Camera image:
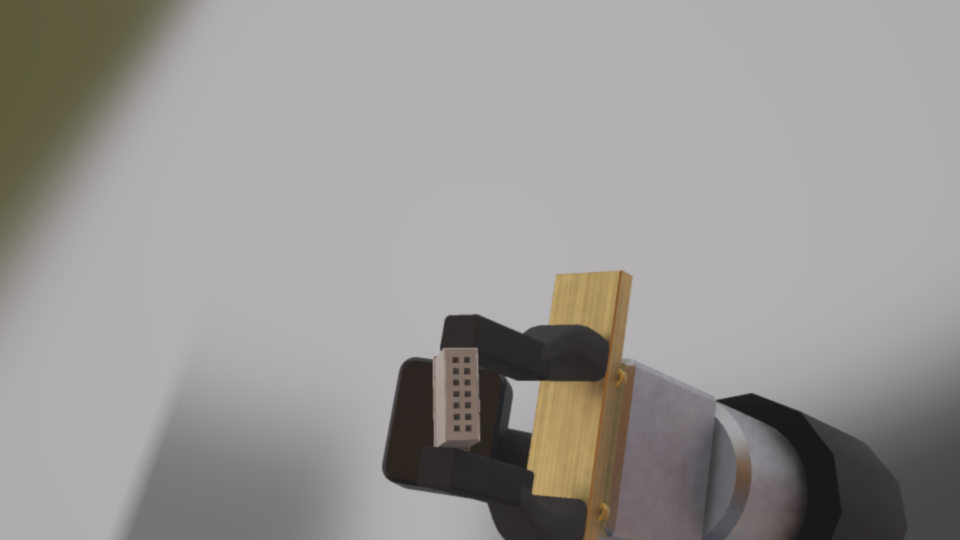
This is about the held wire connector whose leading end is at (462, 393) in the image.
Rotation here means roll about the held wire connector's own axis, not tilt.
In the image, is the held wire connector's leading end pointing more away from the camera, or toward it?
Toward
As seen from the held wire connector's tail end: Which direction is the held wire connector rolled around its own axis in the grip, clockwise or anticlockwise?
Clockwise
